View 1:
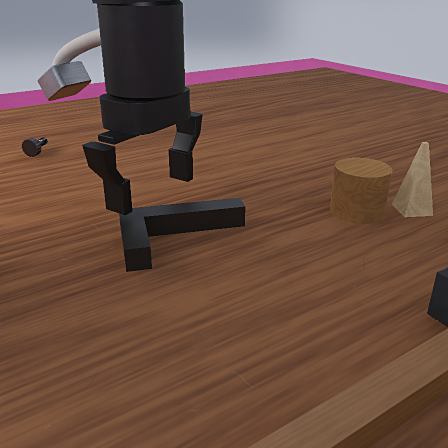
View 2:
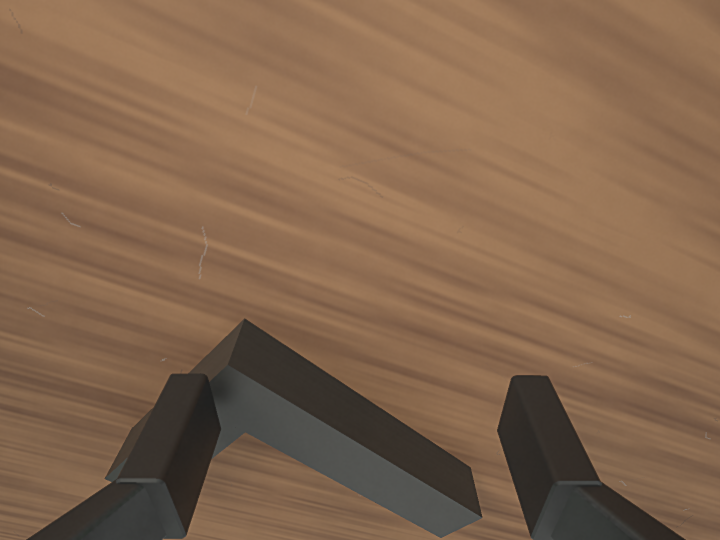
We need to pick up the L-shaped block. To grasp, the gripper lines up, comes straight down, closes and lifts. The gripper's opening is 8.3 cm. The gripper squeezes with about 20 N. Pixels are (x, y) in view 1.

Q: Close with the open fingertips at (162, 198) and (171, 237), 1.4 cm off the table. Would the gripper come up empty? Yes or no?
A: No
